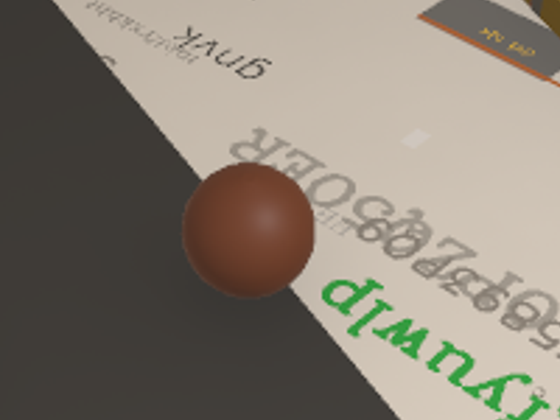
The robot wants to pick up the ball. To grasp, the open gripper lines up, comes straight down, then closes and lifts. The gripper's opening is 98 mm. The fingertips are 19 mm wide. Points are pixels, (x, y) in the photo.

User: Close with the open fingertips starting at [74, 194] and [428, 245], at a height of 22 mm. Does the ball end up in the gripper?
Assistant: Yes.
